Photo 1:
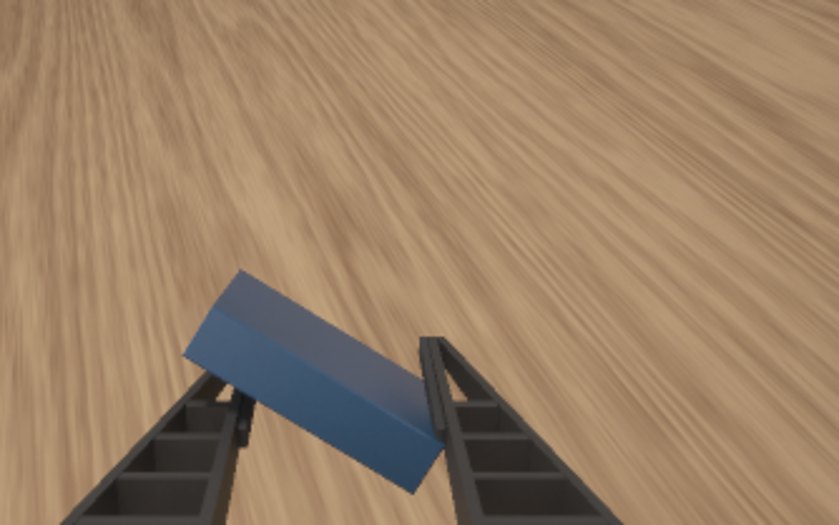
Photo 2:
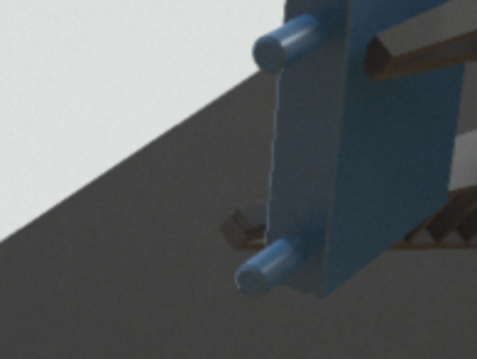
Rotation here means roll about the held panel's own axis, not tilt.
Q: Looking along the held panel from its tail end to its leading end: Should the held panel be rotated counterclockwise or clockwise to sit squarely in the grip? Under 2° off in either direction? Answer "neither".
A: Counterclockwise

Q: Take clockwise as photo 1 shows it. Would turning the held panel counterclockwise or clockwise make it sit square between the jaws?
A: Counterclockwise

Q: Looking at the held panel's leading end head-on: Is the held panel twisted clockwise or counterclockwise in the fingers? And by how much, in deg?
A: Counterclockwise, 32°
